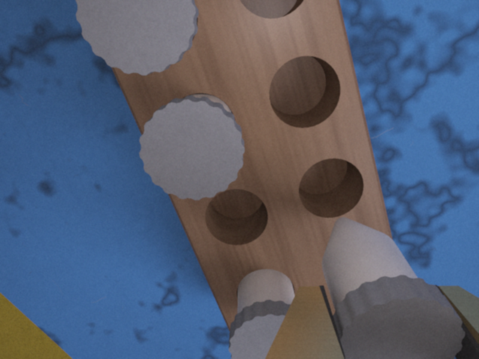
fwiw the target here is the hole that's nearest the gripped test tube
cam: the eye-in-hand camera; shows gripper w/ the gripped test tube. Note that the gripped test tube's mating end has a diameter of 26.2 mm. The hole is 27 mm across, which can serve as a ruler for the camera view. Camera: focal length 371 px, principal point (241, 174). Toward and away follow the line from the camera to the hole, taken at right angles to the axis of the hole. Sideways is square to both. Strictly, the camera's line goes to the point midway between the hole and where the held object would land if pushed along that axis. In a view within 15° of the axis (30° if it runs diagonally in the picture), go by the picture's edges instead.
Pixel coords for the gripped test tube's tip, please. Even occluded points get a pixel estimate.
(342, 224)
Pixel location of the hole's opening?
(331, 189)
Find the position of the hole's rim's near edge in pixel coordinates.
(316, 162)
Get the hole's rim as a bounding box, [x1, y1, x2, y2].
[299, 158, 363, 217]
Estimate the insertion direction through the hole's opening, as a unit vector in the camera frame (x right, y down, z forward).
[0.00, -0.35, 0.94]
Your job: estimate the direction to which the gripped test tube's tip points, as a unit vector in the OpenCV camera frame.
[-0.01, -0.42, 0.91]
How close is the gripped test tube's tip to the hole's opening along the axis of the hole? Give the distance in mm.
11.1 mm
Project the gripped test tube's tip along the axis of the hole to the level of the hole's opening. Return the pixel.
(335, 211)
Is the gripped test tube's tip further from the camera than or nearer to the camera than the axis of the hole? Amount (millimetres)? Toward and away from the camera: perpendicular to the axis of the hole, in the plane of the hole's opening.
Further, 10.5 mm
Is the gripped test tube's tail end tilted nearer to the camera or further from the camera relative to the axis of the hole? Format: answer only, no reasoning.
Further
